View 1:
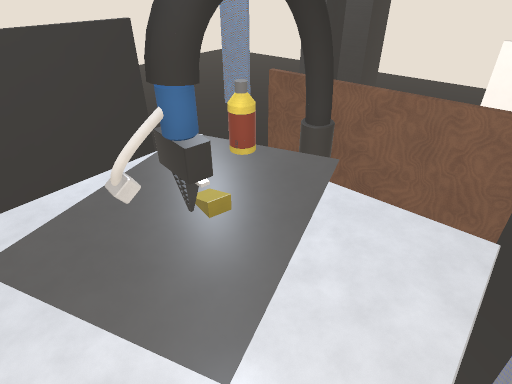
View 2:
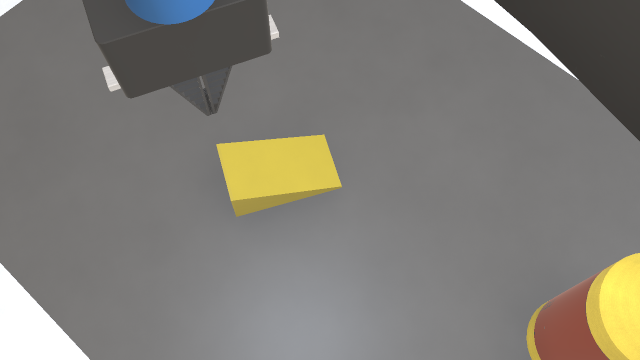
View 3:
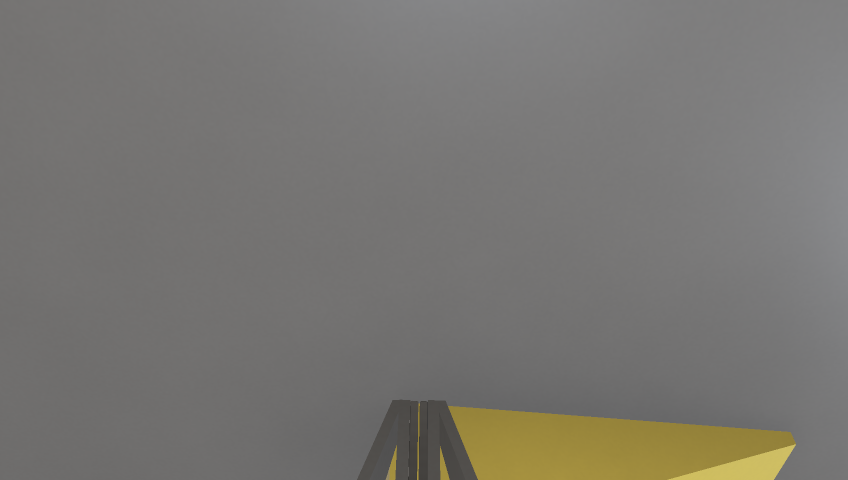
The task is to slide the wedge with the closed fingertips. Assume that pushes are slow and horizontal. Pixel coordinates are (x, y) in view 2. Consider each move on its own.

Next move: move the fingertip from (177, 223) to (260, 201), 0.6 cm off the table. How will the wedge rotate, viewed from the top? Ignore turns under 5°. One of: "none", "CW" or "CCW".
CCW

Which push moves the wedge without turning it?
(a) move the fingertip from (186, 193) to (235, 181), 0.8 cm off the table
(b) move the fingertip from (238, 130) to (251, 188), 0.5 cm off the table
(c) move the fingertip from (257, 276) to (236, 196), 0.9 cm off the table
(a)

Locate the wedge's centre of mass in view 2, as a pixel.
(266, 173)

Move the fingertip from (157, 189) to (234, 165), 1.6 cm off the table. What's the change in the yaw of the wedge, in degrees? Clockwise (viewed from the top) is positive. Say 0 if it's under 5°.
6

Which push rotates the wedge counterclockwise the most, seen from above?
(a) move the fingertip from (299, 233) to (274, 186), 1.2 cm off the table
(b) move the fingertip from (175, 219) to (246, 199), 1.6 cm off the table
(b)

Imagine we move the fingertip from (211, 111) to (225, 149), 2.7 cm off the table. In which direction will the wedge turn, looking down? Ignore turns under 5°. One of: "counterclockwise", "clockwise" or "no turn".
counterclockwise
